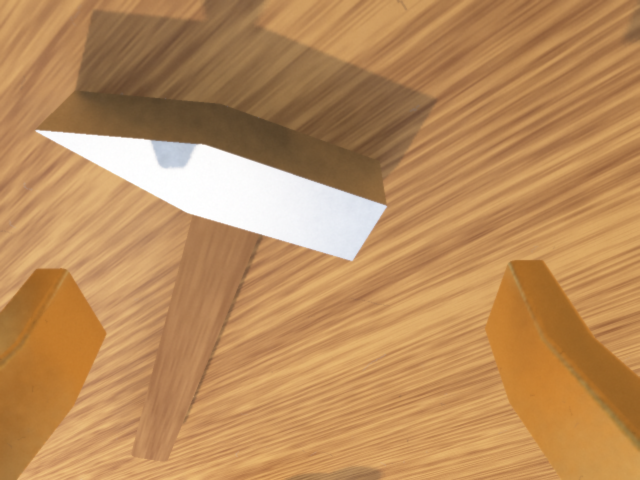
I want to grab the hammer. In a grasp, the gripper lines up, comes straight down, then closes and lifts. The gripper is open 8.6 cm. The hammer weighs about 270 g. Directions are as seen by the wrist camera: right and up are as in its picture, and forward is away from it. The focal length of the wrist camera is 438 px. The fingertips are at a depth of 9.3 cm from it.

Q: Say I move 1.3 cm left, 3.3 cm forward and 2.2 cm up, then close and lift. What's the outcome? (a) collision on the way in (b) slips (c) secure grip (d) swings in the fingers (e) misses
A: c

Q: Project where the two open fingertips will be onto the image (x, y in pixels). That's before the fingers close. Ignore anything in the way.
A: [105, 212] and [404, 205]

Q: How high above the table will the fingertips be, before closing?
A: 1.2 cm

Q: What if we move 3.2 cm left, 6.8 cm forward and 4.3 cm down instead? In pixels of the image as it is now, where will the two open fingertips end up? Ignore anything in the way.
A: [99, 392] and [331, 390]

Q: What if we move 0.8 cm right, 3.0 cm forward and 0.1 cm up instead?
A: [173, 285] and [481, 280]

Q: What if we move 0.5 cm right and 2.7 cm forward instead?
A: [159, 290] and [474, 285]

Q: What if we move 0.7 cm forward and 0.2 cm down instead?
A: [105, 309] and [482, 304]
